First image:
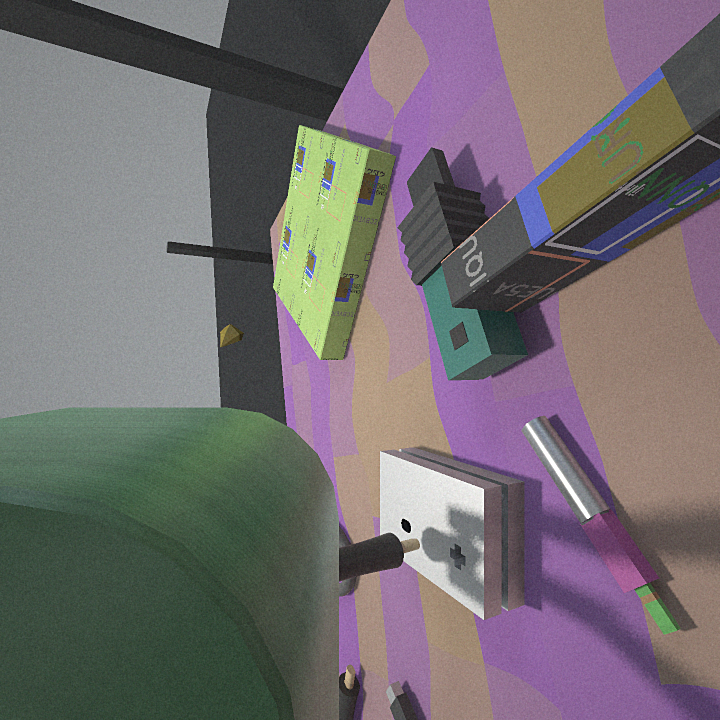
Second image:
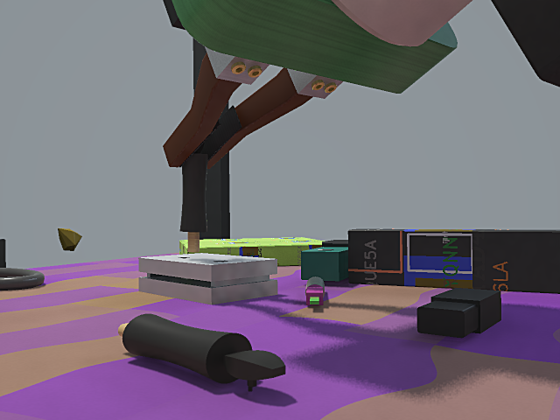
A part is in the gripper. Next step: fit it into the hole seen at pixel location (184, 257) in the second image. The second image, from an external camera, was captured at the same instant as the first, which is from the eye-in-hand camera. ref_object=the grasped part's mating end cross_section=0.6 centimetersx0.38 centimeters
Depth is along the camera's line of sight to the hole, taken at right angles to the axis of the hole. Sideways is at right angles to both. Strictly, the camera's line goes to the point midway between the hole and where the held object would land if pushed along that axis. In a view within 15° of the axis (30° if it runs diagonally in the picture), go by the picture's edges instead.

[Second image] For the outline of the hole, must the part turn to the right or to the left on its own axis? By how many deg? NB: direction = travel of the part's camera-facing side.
left, 21°

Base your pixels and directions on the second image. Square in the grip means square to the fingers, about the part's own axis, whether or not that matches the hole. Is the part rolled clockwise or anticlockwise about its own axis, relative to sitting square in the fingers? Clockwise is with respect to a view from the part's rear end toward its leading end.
anticlockwise

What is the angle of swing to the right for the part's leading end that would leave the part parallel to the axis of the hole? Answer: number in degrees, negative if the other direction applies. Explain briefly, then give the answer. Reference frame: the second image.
Leading end at [193, 251]
30 mm back along its center line: [194, 189]
If it were straight, that would be at [192, 189]
The difference has a component of 1.5 px to the right
At about 2.09 px/mm, that's 1.5 / 2.09 = 0.7 mm
Its rear end leans asin(0.7 / 30) = 1° that way, so its leading end points to the left
Answer: 1

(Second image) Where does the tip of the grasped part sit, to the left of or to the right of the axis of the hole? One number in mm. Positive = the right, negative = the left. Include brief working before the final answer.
Leading end at [193, 251], hole at [184, 257]
Gap along the axis ≈ 3.6 mm
Pushed straight in, it lands at [193, 259]
Its miss has a component of 9.4 px to the right
Scale that way ≈ 2.06 px/mm
Offset = 9.4 / 2.06 = 4.6 mm
Answer: 4.6

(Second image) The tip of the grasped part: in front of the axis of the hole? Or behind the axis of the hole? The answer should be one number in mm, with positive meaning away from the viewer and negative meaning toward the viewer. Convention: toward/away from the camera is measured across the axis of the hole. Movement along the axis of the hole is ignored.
-10.3

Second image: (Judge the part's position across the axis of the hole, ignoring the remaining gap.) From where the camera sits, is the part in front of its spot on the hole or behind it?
in front

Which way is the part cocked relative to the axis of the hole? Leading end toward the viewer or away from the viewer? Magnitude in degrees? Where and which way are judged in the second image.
away, 2°
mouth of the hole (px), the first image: [406, 525]
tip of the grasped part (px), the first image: [415, 543]
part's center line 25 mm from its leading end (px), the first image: [354, 560]
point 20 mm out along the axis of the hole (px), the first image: [360, 535]
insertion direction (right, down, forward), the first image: [0.88, 0.00, 0.47]
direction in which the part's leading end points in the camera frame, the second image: [-0.02, 1.00, 0.03]
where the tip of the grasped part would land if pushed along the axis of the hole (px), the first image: [423, 541]
